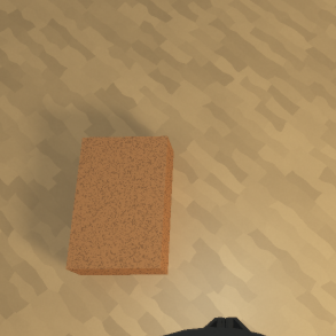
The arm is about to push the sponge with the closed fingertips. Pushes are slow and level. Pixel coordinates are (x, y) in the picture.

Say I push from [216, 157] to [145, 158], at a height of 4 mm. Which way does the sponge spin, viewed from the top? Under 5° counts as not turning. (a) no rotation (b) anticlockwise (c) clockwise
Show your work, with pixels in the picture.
In the picture, it goes mostly left.
The center of mass is at [124, 205]. Projected to the push's height, it's at [127, 208].
The push's line passes above the center of mass.
Pushing left, above the center of mass, turns it counterclockwise.
Answer: b
